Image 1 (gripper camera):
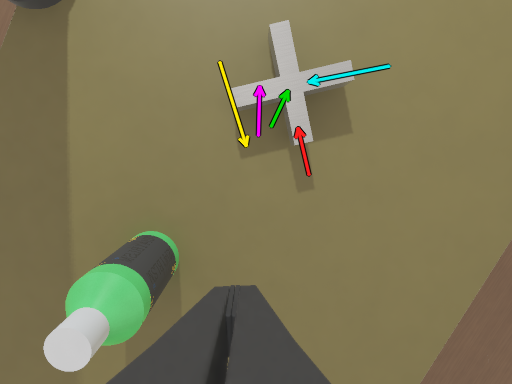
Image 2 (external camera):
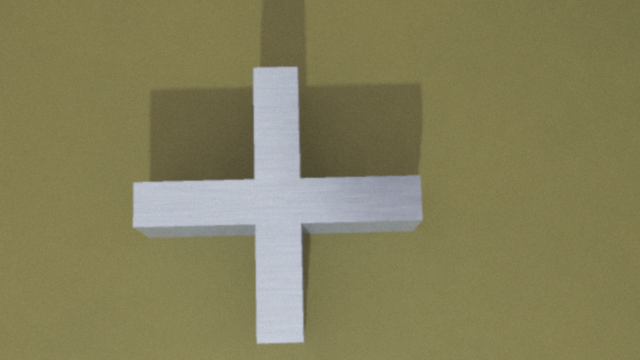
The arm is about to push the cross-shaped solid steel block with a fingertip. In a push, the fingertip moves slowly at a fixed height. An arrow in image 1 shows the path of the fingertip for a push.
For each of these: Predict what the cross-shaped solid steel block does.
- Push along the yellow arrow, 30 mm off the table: It slides, and turns counterclockwise by about 45° (seen from above).
